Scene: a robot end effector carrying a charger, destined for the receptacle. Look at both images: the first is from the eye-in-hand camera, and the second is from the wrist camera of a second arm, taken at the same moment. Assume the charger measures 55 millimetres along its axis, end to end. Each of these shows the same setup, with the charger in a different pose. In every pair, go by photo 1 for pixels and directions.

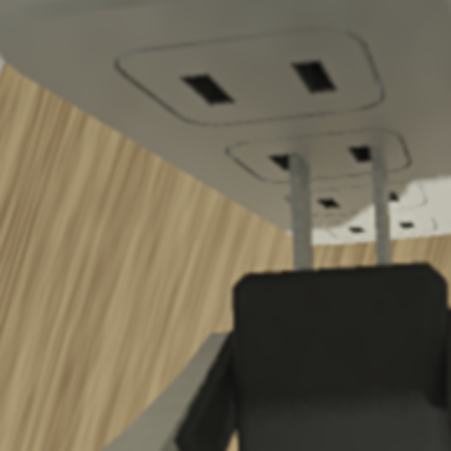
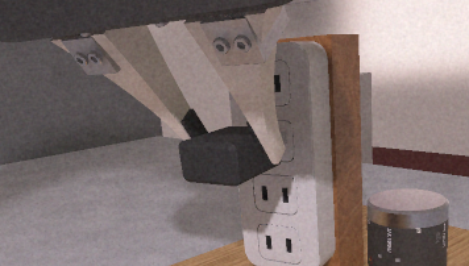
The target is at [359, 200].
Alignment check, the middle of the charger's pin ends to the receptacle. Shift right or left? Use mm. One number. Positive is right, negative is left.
3.0
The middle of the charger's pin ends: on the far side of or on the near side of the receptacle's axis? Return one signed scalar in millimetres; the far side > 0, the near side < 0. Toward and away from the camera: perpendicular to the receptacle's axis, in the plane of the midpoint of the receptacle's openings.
-30.8
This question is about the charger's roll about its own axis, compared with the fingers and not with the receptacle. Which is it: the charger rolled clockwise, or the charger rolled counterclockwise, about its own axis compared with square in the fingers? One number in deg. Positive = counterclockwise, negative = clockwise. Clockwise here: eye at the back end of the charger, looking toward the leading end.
0
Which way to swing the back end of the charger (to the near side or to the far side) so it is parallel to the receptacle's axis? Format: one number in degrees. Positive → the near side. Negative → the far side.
2
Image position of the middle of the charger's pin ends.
[339, 154]
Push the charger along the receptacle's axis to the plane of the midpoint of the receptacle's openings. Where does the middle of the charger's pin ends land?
[338, 152]
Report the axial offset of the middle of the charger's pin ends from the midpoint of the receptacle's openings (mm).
0.4 mm

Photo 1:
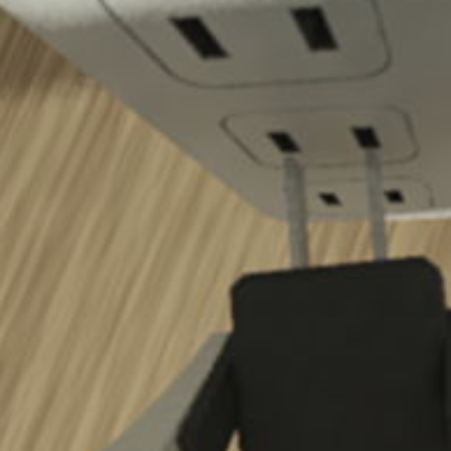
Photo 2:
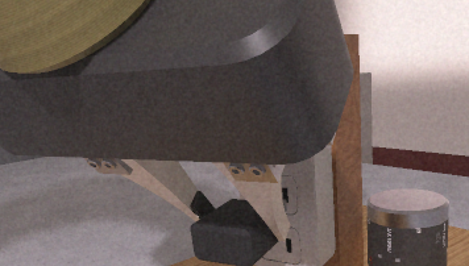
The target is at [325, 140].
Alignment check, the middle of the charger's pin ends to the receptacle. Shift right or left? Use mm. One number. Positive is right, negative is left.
-1.2
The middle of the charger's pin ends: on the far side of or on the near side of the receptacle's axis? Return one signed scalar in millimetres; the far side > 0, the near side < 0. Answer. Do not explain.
5.0
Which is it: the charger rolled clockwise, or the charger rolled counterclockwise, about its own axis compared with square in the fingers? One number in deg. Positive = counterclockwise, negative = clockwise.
-1
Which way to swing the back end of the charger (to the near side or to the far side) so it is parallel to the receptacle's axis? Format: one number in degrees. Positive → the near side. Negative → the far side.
2
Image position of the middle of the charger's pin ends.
[333, 157]
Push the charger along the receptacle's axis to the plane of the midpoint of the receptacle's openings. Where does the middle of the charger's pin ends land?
[333, 153]
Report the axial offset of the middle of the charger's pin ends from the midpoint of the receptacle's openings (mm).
0.7 mm

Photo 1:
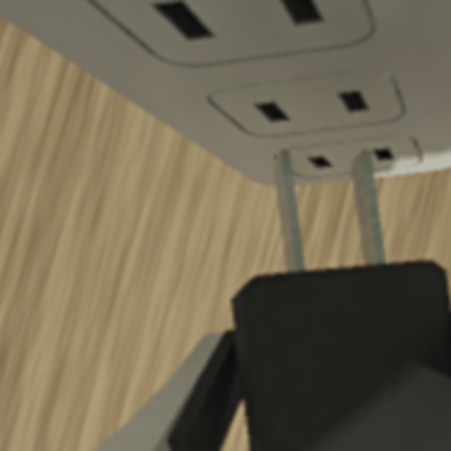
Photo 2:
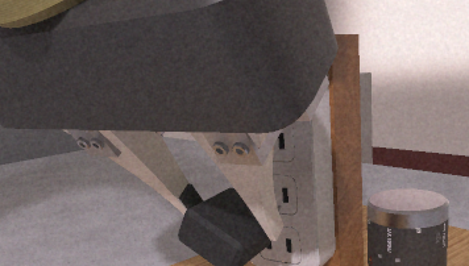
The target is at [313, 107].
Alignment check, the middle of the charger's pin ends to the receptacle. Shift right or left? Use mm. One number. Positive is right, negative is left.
-0.7
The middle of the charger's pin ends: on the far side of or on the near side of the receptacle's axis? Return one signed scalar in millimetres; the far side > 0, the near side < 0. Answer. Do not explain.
3.1
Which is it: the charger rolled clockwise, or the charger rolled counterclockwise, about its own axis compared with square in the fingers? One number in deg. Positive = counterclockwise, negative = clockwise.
-29
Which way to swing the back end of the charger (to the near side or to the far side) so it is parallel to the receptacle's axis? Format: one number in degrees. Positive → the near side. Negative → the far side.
1
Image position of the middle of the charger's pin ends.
[321, 156]
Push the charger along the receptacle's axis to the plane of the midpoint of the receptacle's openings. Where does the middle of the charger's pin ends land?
[318, 114]
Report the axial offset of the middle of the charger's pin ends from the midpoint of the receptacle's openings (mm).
6.7 mm
